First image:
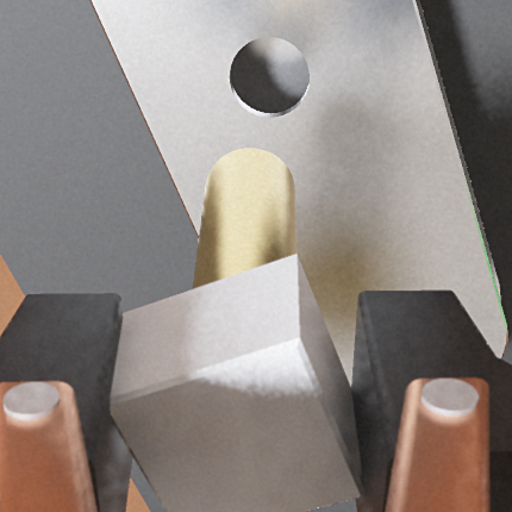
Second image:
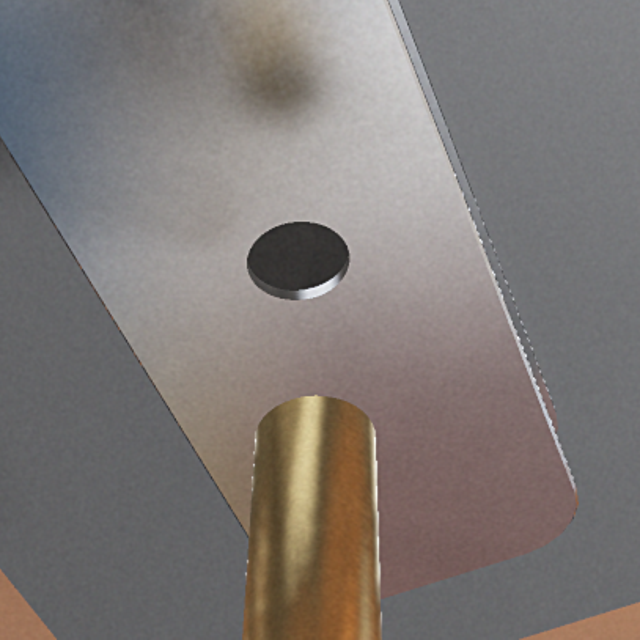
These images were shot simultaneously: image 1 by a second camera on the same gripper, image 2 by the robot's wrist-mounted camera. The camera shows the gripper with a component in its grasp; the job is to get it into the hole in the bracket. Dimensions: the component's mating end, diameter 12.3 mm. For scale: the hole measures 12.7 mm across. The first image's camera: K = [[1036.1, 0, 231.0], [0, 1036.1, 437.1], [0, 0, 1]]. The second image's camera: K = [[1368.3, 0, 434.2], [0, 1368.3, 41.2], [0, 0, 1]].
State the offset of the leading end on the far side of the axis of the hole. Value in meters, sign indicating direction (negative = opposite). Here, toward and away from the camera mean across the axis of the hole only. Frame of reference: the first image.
+0.0042
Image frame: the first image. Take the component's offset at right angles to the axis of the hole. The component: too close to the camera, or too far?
Too far
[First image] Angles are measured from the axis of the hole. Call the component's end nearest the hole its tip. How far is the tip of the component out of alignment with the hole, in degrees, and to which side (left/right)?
4 degrees, left
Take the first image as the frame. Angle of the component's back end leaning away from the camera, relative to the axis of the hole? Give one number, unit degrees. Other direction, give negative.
-1
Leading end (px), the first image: (250, 191)
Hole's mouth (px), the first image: (269, 78)
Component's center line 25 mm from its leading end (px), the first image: (245, 282)
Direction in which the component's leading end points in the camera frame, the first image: [0.04, -0.62, 0.78]
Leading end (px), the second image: (315, 438)
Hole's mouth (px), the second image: (298, 261)
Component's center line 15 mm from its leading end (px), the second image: (313, 563)
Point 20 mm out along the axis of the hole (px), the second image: (307, 380)
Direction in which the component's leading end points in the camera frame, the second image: [-0.06, -0.53, 0.85]
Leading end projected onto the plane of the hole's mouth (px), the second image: (299, 234)
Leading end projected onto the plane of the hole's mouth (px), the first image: (268, 104)
